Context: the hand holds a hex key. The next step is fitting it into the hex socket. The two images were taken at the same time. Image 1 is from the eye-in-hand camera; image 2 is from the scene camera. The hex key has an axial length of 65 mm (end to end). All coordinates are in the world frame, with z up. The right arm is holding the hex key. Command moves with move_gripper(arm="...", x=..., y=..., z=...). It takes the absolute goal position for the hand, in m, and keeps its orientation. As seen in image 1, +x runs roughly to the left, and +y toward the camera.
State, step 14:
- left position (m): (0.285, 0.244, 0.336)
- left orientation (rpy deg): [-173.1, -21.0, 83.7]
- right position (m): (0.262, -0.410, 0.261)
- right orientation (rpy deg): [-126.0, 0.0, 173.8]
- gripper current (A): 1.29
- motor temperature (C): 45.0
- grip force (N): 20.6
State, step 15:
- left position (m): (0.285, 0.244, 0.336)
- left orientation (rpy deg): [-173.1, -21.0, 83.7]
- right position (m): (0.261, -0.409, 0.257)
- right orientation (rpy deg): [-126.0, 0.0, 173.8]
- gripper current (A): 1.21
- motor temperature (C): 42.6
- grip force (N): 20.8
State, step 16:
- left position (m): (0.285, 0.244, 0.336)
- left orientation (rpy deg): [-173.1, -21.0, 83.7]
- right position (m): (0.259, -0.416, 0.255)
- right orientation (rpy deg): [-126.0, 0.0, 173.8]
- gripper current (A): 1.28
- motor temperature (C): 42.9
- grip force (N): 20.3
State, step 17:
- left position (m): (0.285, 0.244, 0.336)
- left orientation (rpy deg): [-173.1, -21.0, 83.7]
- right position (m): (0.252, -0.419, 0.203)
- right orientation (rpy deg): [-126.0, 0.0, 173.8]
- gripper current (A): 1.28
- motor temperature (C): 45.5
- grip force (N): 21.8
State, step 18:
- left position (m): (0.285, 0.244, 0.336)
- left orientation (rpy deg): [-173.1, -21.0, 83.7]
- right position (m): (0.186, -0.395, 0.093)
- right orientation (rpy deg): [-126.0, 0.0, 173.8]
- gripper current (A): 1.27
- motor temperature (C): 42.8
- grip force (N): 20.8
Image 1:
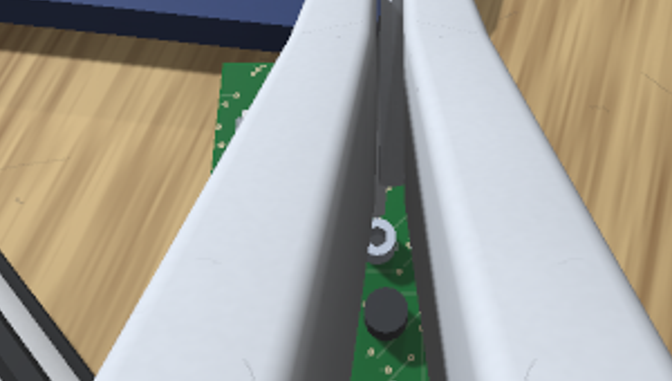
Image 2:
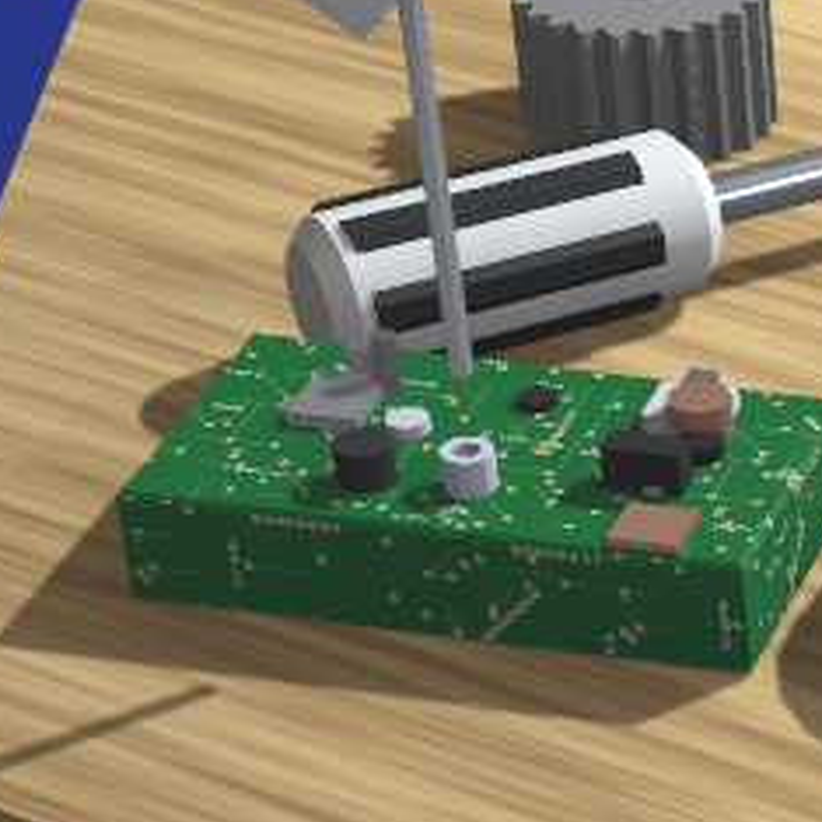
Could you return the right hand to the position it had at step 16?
move_gripper(arm="right", x=0.259, y=-0.416, z=0.255)
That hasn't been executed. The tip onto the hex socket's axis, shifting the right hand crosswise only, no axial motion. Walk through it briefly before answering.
Now at (0.186, -0.395, 0.093)
Move by (0.000, 0.001, 0.000)
x: 0.186 + 0.000 = 0.186
y: -0.395 + 0.001 = -0.394
z: 0.093 + 0.000 = 0.093
So: move_gripper(arm="right", x=0.186, y=-0.394, z=0.093)
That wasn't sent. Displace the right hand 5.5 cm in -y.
move_gripper(arm="right", x=0.186, y=-0.450, z=0.093)
